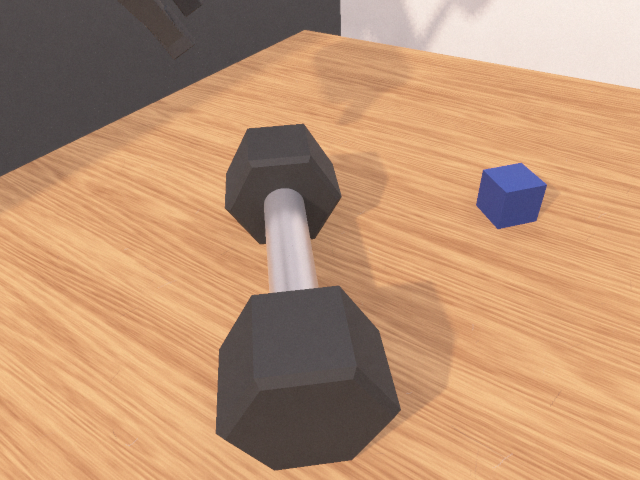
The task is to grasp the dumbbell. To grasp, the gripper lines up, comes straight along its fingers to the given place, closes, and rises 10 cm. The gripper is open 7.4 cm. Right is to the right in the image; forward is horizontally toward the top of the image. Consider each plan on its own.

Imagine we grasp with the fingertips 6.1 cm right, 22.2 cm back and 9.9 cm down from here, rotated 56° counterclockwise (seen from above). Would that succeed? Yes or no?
No

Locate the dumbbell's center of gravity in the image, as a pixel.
(290, 260)

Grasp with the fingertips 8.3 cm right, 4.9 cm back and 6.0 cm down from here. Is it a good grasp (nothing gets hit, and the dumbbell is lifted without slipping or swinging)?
No

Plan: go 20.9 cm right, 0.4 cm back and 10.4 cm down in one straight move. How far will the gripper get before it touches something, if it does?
About 19.3 cm

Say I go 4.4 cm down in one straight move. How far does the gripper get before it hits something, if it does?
All the way
